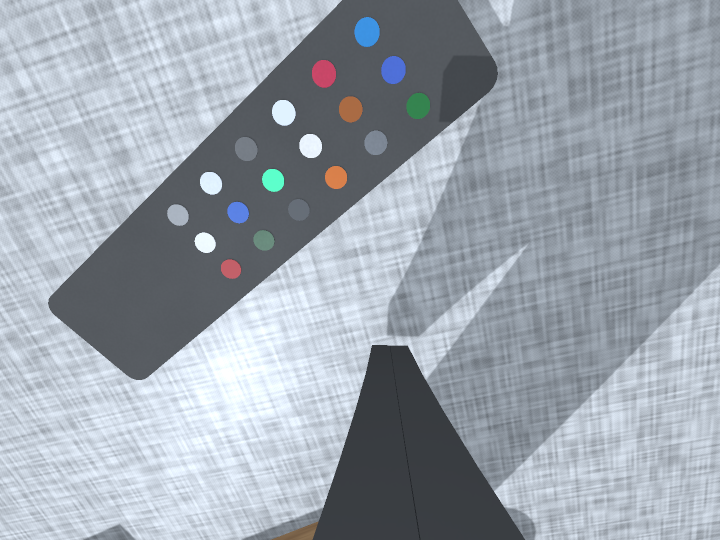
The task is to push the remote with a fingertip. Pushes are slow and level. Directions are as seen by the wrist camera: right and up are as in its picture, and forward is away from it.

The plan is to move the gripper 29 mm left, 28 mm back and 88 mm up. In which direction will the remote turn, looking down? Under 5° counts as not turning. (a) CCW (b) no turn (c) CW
a

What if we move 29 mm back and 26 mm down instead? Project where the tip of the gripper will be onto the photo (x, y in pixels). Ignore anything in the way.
[397, 472]

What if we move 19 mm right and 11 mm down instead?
[437, 387]
